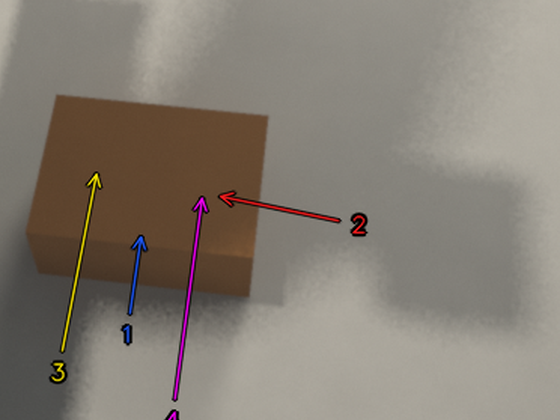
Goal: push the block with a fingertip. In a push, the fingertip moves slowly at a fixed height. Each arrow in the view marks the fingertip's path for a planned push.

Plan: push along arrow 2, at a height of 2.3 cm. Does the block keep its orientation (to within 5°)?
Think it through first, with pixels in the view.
The push goes from [338, 220] to [220, 196].
In the view, it goes mostly left.
The center of mass is at [152, 195]. Projected to the push's height, it's at [151, 182].
The push's line passes through the center of mass.
Pushing left, through the center of mass, slides it with almost no turn.
Answer: Yes.
